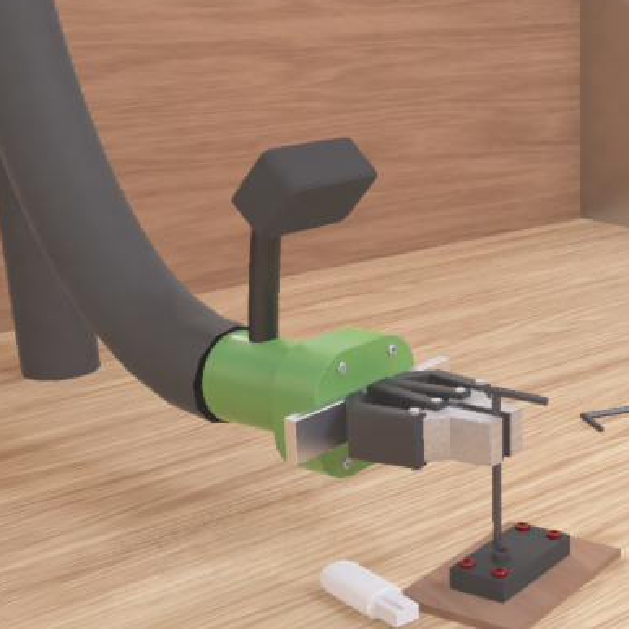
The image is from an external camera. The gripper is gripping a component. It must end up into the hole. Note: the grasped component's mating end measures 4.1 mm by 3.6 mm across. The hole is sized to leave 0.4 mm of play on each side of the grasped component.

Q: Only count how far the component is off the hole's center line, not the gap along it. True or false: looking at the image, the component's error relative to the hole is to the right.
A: False

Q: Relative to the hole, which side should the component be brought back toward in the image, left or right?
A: Right

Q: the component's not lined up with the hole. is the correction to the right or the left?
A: to the right

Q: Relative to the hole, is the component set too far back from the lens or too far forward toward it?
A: Too far back from the lens, 3.0 mm.

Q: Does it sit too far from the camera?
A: Yes.
